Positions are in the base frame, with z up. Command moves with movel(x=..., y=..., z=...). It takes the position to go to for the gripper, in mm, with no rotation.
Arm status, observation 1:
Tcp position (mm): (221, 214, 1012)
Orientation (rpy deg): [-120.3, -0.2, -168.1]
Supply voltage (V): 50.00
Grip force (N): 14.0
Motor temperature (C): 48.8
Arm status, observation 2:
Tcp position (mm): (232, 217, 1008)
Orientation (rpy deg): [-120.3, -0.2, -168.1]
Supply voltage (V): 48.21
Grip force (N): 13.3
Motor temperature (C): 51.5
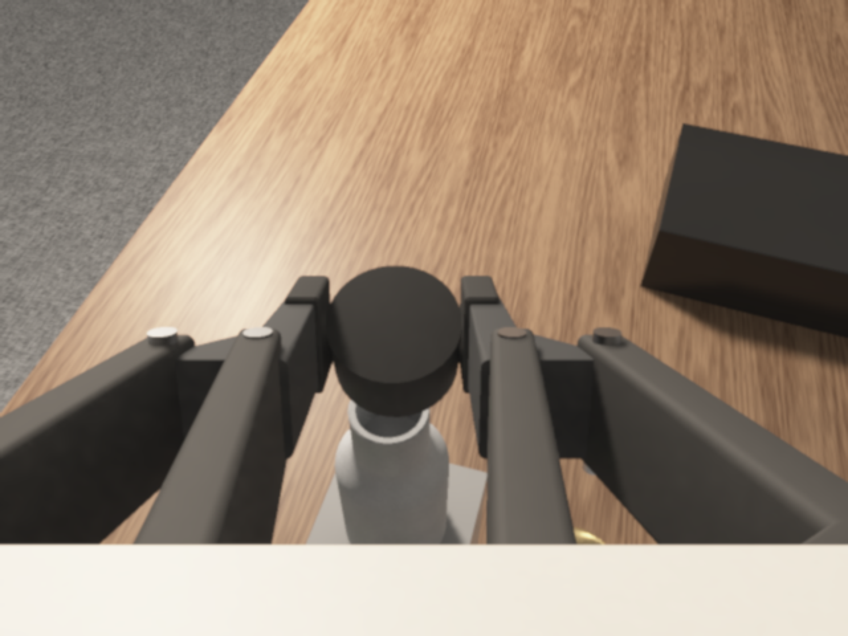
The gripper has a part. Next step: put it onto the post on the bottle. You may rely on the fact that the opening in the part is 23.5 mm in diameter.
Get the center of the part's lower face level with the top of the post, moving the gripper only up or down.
movel(x=232, y=217, z=975)
